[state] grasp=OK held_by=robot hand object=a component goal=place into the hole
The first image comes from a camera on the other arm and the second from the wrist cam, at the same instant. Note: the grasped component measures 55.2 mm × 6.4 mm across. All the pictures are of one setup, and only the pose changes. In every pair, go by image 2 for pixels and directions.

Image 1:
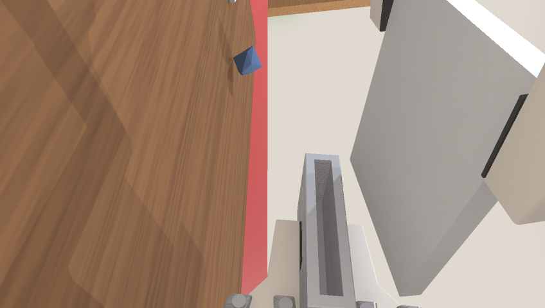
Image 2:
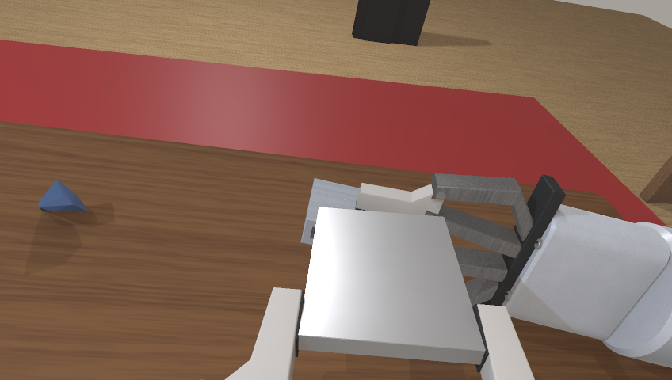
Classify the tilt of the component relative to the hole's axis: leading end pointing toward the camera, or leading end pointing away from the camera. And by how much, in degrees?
0 degrees

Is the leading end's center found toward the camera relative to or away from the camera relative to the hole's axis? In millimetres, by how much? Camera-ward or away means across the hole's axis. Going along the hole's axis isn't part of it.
Toward, 16.9 mm

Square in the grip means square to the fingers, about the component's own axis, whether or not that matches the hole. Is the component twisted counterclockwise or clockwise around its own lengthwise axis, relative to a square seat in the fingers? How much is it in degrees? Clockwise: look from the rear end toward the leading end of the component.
0 degrees

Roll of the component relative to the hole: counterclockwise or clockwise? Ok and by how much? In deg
Counterclockwise, 9 degrees

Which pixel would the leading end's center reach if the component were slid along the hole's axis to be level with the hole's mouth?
(380, 214)

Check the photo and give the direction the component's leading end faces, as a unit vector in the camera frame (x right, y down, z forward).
[0.05, -0.50, 0.87]

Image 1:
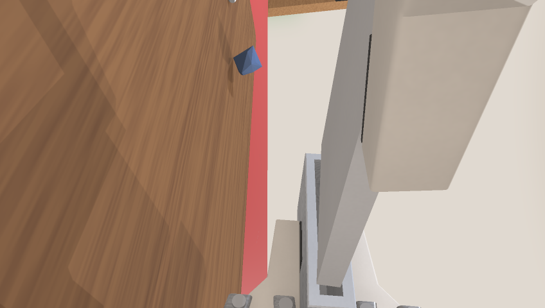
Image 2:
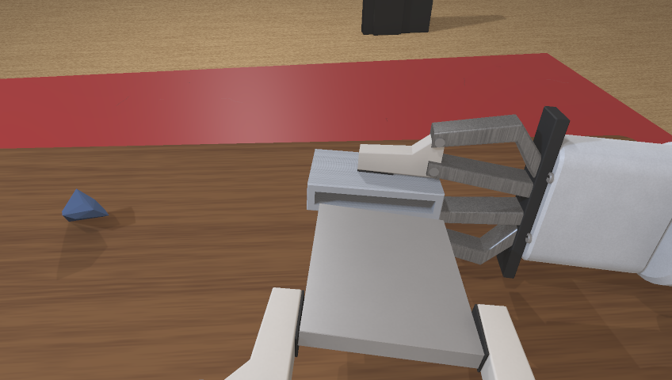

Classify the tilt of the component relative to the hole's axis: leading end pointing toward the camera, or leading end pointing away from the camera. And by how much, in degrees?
0 degrees

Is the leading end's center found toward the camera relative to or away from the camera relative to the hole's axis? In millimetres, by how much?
Away, 1.2 mm

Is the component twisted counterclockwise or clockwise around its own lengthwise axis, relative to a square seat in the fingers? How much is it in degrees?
Clockwise, 4 degrees

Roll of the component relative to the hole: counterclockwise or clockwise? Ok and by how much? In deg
Clockwise, 4 degrees

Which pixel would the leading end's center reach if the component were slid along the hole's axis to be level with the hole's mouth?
(379, 204)

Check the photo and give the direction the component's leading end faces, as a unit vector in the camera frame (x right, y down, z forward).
[0.05, -0.50, 0.87]

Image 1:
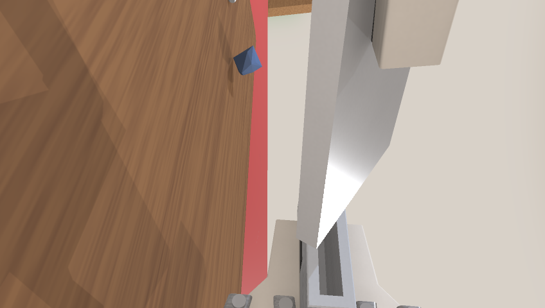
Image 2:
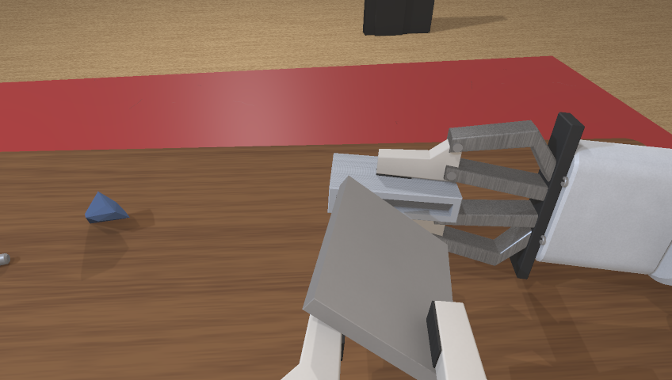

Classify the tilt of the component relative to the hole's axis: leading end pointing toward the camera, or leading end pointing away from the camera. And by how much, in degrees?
Toward, 1 degree

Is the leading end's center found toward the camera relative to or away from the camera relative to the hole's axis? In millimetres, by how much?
Toward, 5.3 mm

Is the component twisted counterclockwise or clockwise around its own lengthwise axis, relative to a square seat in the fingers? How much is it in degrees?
Clockwise, 31 degrees

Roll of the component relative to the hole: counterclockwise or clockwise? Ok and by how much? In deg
Clockwise, 32 degrees

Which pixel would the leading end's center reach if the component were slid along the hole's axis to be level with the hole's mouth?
(392, 196)

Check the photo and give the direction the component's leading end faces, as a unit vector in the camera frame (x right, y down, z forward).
[0.16, -0.52, 0.84]

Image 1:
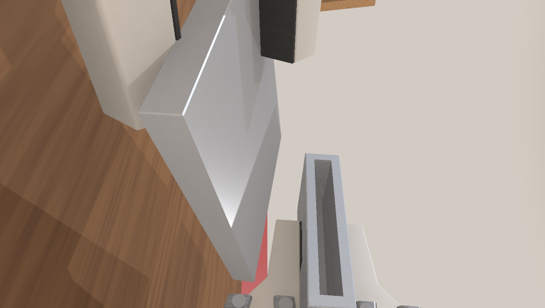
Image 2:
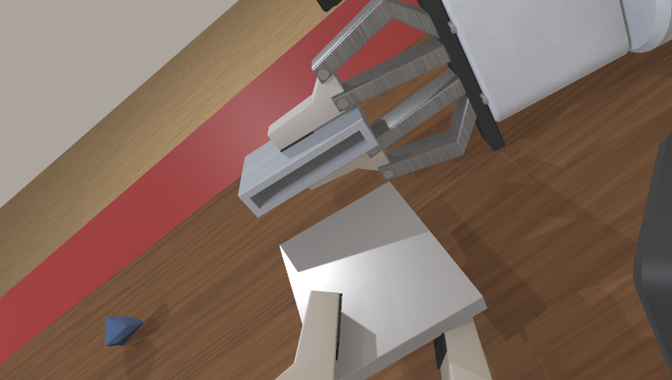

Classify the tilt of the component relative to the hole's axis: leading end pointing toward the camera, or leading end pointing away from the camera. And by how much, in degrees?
Toward, 2 degrees

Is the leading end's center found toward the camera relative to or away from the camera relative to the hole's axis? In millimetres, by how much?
Away, 21.4 mm

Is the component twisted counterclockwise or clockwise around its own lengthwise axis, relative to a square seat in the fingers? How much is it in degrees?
Counterclockwise, 29 degrees

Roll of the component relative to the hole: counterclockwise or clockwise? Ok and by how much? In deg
Clockwise, 6 degrees

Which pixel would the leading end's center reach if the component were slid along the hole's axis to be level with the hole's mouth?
(335, 209)

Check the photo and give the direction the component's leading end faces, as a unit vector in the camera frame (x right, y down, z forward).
[-0.28, -0.49, 0.82]

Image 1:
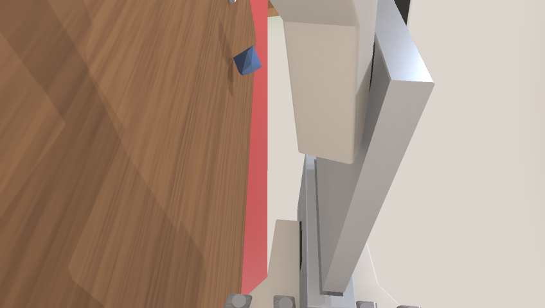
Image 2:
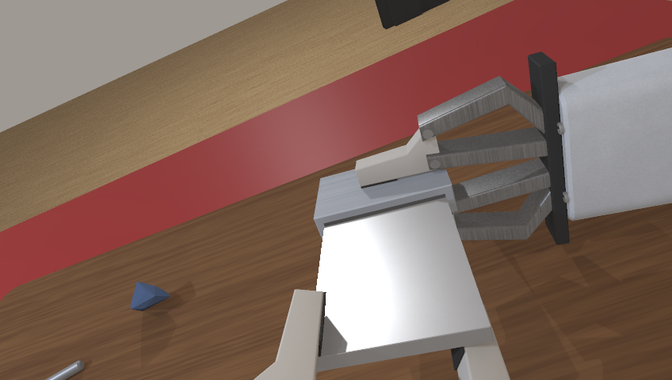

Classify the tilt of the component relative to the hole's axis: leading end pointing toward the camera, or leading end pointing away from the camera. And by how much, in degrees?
0 degrees

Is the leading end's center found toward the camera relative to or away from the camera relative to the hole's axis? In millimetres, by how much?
Toward, 0.2 mm

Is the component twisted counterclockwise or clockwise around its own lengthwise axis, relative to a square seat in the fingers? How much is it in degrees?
Counterclockwise, 22 degrees

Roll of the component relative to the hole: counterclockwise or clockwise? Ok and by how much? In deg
0 degrees

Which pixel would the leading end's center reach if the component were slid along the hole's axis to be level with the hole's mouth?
(385, 214)

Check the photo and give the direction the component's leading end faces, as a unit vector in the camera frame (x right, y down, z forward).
[0.05, -0.50, 0.87]

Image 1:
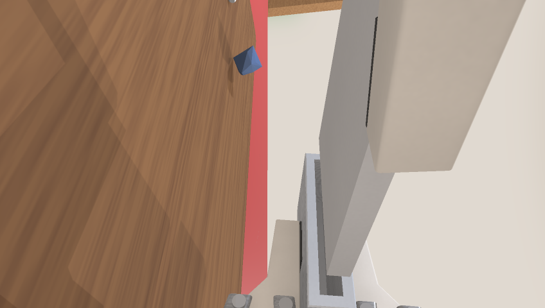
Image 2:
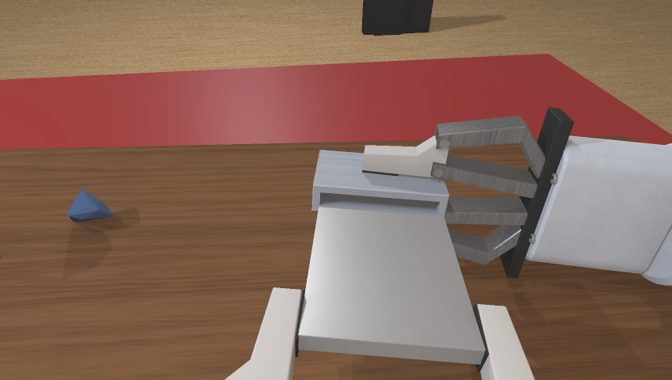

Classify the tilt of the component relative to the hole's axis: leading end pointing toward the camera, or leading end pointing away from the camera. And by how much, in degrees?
0 degrees

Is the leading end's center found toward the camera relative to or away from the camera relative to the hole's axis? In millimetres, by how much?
0.0 mm

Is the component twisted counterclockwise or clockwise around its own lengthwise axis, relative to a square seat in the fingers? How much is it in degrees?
0 degrees

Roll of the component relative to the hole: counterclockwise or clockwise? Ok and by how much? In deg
0 degrees

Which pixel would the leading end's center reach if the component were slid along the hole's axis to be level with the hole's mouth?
(379, 203)

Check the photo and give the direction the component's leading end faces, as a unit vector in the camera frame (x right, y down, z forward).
[0.05, -0.50, 0.87]
